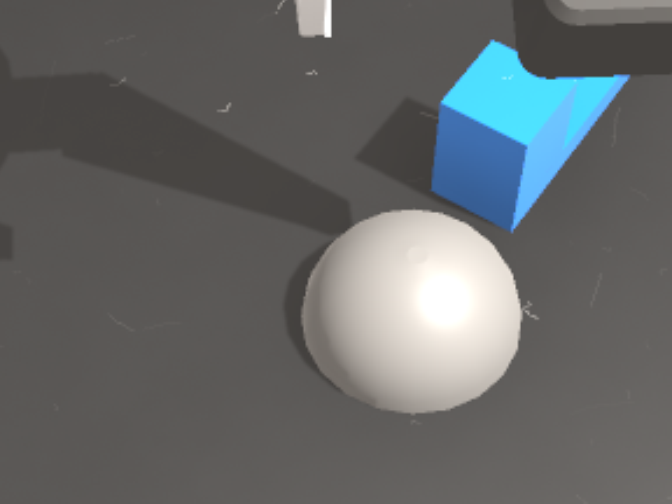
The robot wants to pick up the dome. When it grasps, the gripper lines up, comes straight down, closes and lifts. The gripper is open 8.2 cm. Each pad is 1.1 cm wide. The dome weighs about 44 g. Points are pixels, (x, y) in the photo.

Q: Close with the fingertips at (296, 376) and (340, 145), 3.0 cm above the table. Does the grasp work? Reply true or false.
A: false
